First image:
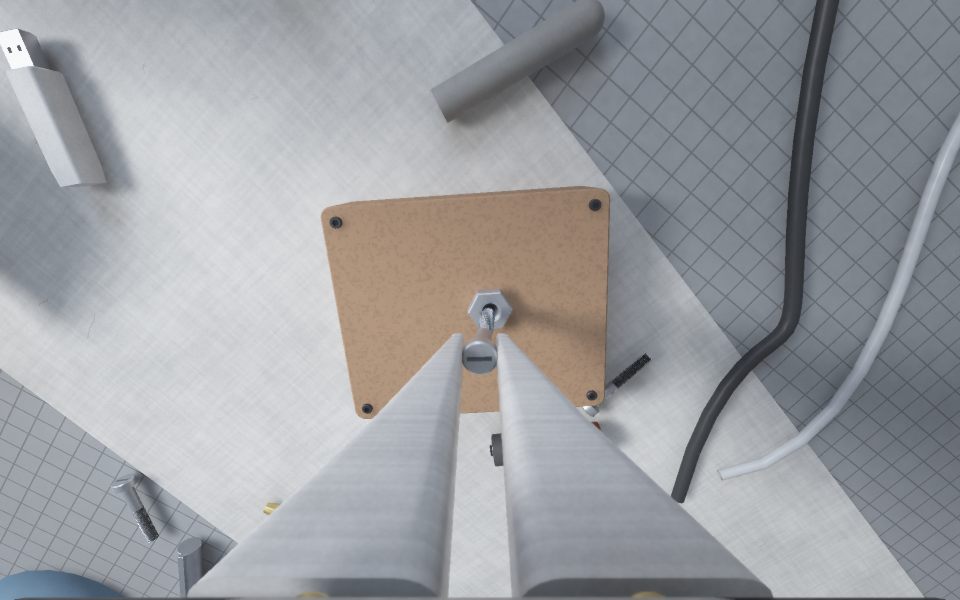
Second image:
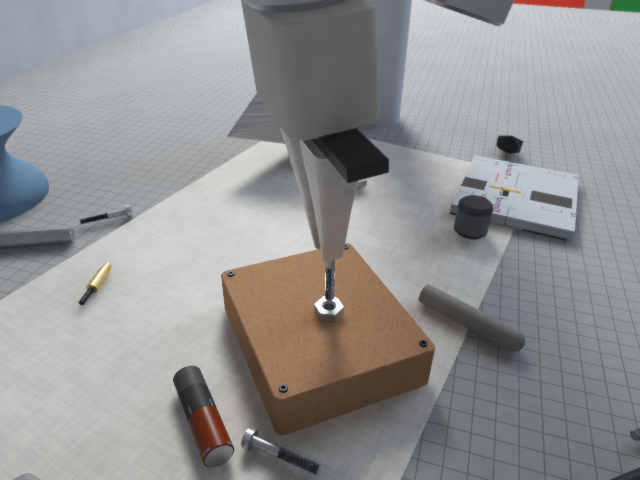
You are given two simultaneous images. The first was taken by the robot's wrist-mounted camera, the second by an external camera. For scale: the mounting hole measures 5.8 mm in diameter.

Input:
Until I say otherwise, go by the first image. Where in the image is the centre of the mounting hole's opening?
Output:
(490, 311)
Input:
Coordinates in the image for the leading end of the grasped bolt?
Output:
(488, 314)
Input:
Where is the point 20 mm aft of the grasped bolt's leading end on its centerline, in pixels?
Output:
(484, 335)
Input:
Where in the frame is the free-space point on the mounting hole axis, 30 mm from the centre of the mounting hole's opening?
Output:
(492, 345)
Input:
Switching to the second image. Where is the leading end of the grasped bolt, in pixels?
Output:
(329, 298)
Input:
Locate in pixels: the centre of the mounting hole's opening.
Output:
(329, 305)
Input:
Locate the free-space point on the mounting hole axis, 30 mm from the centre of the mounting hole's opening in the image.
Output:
(330, 259)
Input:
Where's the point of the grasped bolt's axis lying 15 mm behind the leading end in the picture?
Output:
(330, 274)
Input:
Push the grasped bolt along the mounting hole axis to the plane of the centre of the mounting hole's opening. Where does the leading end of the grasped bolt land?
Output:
(329, 304)
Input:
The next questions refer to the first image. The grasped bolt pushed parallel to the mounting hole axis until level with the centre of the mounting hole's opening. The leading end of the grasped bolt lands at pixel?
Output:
(488, 310)
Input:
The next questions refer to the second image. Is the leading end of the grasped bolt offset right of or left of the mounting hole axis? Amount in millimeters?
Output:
0.1 mm right
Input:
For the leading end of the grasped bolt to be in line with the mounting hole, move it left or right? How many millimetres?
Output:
0.1 mm left
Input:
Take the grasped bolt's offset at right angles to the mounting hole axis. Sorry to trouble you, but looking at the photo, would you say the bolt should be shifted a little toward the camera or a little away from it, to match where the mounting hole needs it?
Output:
toward
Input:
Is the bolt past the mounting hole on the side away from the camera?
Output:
Yes
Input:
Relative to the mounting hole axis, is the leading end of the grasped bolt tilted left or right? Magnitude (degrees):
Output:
0.7° right
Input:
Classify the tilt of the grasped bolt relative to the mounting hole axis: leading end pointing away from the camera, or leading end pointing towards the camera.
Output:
towards
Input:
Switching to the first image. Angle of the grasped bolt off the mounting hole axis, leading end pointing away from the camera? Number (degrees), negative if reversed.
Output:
1.4
